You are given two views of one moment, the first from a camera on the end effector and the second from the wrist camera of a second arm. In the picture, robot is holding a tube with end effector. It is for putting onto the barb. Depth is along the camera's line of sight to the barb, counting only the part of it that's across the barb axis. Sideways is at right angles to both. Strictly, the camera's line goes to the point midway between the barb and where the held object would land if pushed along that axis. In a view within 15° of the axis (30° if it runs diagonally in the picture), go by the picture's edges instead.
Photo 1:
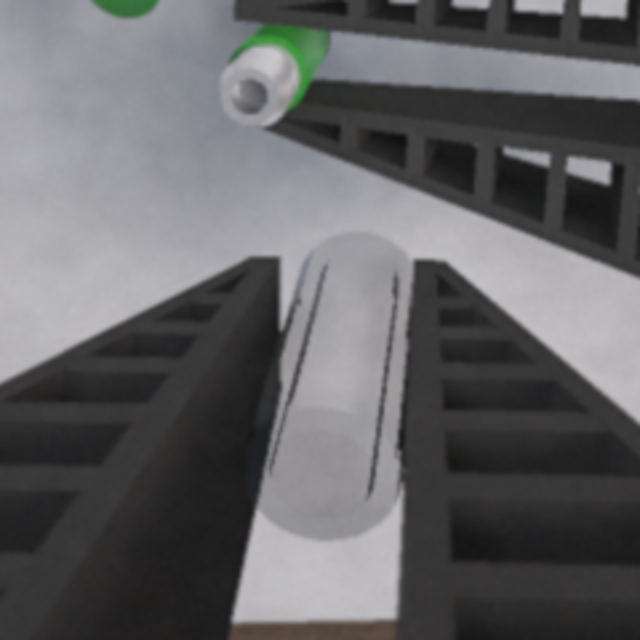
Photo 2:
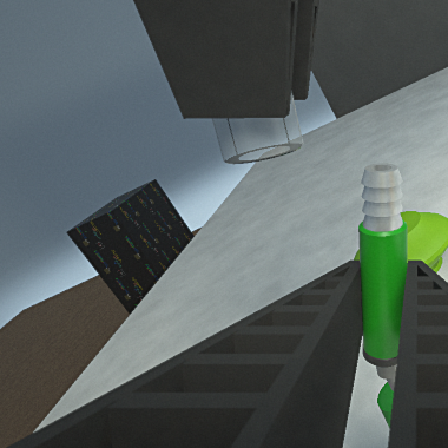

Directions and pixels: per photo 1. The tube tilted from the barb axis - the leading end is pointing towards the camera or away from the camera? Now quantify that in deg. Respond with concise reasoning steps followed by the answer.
Leading end at (359,285)
30 mm back along its center line: (326,453)
If it were straight, that would be at (338,408)
The difference has a component of 48.8 px away from the camera
At about 10.1 px/mm, that's 48.8 / 10.1 = 4.8 mm
Its tail end leans asin(4.8 / 30) = 9° that way, so its leading end points towards the camera
Final answer: towards, 9°

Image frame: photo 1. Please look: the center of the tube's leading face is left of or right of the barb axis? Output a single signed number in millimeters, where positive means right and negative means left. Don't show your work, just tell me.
20.8

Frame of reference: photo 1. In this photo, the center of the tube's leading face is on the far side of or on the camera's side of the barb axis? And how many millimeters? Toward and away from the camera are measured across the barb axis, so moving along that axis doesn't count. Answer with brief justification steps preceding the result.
Photo 1: leading end at (359,285), barb at (250,96)
Photo 2: leading end at (264,153), barb at (381,167)
Let g be the gap along the axis, d the offset away from photo 1's camera, and s the offset to the right in photo 1
s ≈ 20.8 mm
In photo 1 it looks 9.7 mm out along the axis: 0.26 g + 0.92 d - 0.29 s = 9.7
In photo 2 it looks 3.3 mm out along the axis: 0.96 g + 0.11 d - 0.27 s = 3.3
Solving: g = 7.6 mm, d = 15.0 mm
Final answer: far side, 15.0 mm
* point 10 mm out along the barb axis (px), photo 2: (380,123)
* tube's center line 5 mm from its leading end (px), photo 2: (258,126)
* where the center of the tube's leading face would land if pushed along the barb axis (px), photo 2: (268,191)
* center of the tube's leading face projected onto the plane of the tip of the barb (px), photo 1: (362,262)
